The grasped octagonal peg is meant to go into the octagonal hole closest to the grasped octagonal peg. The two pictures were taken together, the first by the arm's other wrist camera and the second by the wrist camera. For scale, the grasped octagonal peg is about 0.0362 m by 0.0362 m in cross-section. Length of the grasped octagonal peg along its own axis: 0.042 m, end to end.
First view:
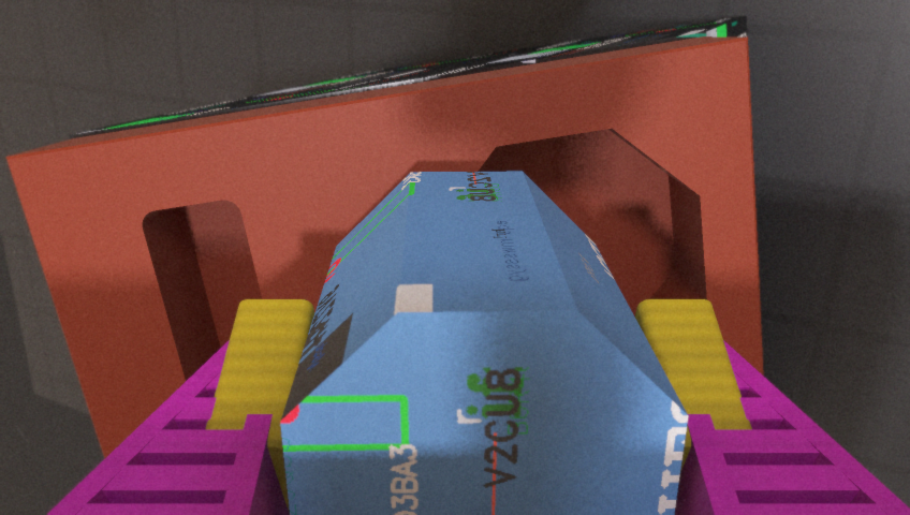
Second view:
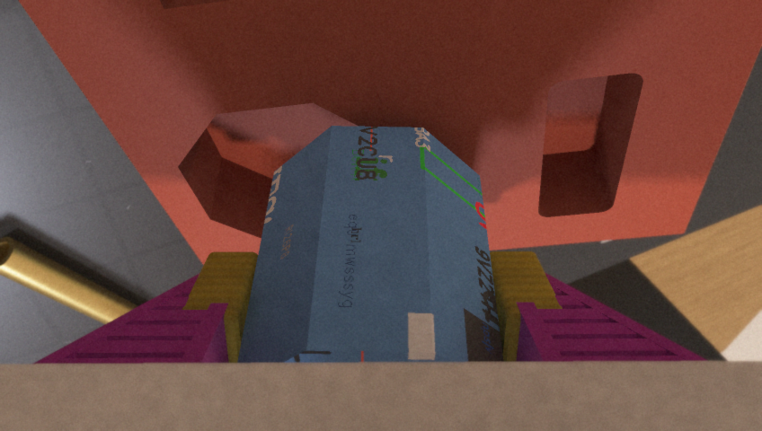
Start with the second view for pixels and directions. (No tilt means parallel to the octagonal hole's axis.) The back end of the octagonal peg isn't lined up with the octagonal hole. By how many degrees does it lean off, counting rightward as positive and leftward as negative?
-2°
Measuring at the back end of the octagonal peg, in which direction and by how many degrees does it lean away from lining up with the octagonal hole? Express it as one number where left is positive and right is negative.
+2°
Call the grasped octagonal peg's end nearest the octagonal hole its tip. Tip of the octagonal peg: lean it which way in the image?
Left
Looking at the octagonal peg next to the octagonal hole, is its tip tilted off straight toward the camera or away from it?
Its tip is tilted off away from the camera.
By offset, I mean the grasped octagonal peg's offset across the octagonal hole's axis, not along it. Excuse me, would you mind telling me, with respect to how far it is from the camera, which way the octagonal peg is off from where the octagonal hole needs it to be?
Too near the camera
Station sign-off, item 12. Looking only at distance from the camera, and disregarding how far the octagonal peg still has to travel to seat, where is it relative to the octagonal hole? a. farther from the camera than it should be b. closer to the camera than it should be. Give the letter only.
b
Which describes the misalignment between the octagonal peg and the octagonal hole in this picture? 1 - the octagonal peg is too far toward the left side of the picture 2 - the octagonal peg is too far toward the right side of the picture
2
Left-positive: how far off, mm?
-15.5 mm
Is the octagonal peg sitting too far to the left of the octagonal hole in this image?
No
